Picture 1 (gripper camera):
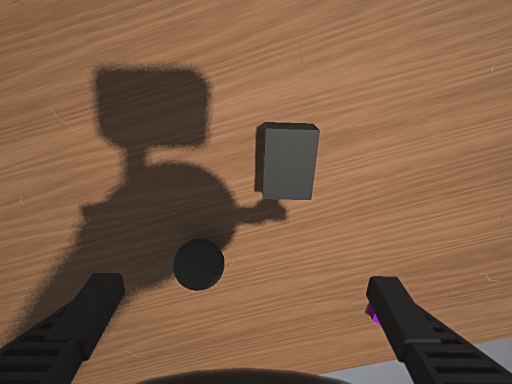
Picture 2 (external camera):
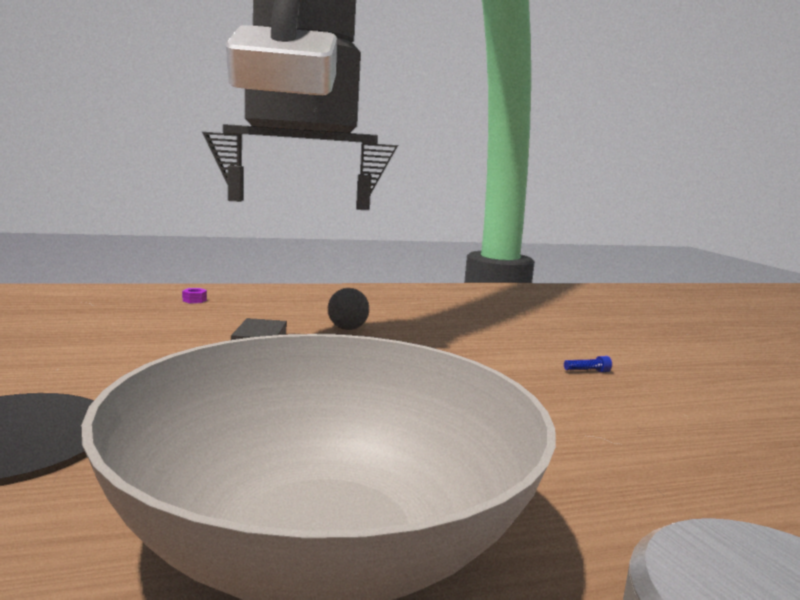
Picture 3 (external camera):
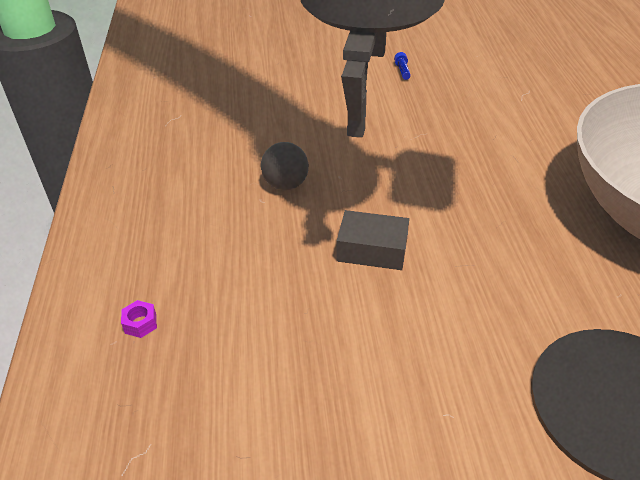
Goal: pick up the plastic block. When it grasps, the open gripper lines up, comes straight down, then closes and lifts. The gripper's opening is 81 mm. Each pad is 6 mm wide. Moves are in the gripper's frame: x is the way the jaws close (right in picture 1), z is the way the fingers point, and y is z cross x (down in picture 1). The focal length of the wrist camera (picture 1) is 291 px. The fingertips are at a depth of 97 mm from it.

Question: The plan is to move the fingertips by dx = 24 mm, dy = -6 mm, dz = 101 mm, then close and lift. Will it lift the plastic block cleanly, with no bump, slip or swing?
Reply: Yes.

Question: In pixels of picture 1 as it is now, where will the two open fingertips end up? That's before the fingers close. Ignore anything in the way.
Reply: (223, 166) and (348, 169)

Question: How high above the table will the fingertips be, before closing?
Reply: 8 mm

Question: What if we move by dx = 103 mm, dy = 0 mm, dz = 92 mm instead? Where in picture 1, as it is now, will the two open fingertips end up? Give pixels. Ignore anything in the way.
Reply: (349, 182) and (476, 185)

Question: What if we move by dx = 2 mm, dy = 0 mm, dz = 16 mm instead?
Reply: (146, 253) and (357, 256)

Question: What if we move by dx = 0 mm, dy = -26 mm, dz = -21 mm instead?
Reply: (70, 256) and (418, 261)

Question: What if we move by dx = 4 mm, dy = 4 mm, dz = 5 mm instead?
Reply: (144, 283) and (372, 285)

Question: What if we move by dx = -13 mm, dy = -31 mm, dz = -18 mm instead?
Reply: (16, 233) and (365, 238)

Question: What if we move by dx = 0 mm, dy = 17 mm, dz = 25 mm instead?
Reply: (153, 273) and (339, 276)
